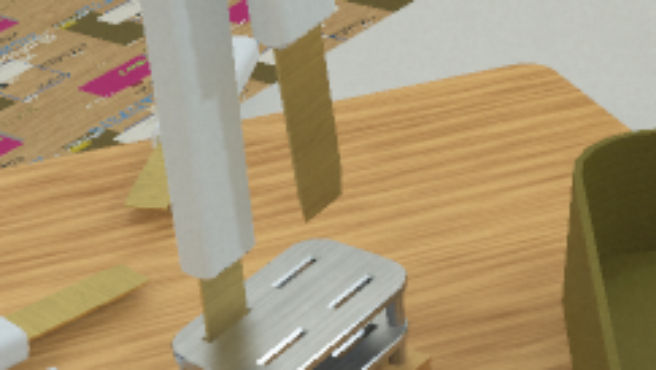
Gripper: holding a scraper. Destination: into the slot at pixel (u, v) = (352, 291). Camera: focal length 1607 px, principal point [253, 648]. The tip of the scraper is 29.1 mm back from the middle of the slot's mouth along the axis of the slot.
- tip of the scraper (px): [323, 208]
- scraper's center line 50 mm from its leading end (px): [294, 22]
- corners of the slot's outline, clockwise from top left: [330, 305], [368, 275], [373, 277], [336, 307]
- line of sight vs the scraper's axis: 58°
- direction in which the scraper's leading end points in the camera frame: [0.17, 0.67, 0.73]
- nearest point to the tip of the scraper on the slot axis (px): [345, 194]
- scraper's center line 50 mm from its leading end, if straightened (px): [309, 17]
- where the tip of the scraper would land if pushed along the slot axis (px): [331, 304]
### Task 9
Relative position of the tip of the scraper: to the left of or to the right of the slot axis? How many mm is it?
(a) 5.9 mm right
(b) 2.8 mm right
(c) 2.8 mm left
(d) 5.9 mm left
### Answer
d
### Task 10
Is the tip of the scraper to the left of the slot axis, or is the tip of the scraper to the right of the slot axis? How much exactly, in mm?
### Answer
left, 5.9 mm
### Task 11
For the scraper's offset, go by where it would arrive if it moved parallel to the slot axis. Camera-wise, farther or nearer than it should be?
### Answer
Nearer
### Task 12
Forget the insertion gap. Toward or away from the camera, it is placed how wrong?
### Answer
Too much toward the camera
